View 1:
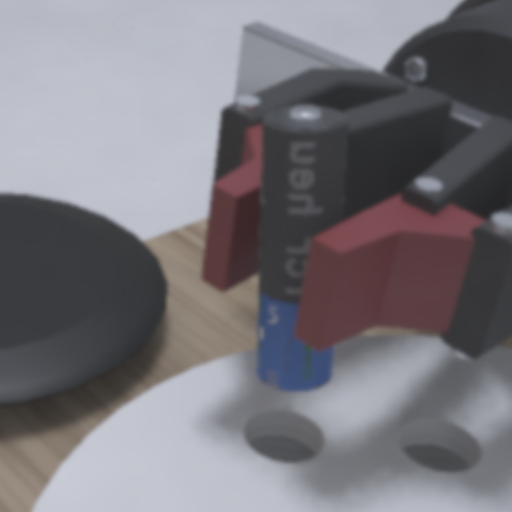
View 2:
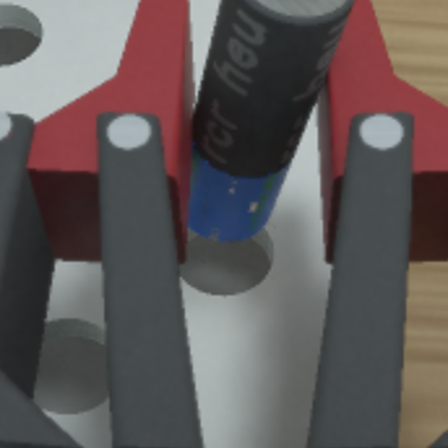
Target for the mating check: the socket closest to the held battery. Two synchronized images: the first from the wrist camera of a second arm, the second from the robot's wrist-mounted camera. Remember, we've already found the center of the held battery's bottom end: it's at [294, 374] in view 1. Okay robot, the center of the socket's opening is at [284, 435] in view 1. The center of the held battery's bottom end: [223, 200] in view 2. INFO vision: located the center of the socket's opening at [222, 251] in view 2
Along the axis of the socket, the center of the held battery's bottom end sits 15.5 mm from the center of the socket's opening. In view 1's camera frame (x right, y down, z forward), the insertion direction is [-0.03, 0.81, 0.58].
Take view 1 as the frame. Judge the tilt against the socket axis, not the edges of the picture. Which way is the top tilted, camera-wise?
Away from the camera.
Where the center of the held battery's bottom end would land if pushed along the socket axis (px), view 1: [284, 435]
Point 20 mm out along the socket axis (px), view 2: [224, 184]
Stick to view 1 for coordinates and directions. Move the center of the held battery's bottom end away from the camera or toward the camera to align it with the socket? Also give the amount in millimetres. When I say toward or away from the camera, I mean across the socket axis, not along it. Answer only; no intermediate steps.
0.1 mm away
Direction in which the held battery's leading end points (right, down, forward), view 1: [0.04, 0.88, 0.47]
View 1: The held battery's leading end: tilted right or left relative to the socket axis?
Right
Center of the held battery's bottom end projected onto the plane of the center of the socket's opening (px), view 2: [222, 251]
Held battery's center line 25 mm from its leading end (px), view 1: [299, 253]
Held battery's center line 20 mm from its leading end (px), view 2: [247, 125]
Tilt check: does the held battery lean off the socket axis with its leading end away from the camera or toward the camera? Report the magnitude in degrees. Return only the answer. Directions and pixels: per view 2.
2° away
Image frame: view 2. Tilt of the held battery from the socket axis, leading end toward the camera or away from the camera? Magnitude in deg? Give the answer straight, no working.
2° away
